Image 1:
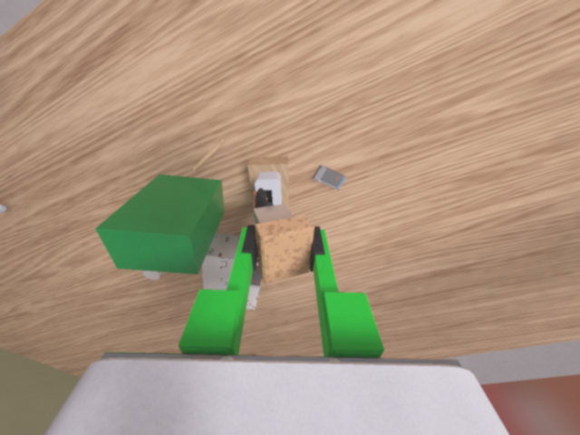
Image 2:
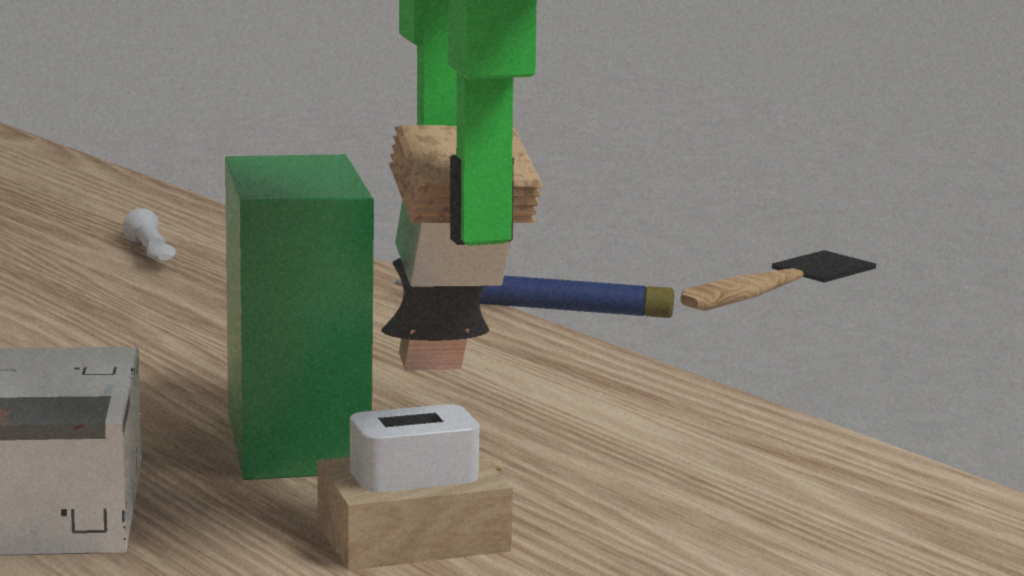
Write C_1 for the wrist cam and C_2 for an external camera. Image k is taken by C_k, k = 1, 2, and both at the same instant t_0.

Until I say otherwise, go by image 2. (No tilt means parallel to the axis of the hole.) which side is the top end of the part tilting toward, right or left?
right
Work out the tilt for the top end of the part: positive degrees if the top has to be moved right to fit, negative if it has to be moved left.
-8°
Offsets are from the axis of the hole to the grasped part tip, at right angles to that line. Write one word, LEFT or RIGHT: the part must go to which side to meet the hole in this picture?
LEFT
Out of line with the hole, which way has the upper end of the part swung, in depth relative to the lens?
Toward the lens
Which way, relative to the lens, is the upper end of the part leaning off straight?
Toward the lens
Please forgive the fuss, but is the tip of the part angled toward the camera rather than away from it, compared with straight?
No
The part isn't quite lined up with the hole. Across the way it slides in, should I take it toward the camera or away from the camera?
toward
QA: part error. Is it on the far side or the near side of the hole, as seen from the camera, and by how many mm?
Far side, 8.7 mm
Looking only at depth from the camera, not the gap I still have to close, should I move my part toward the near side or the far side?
Toward the near side.
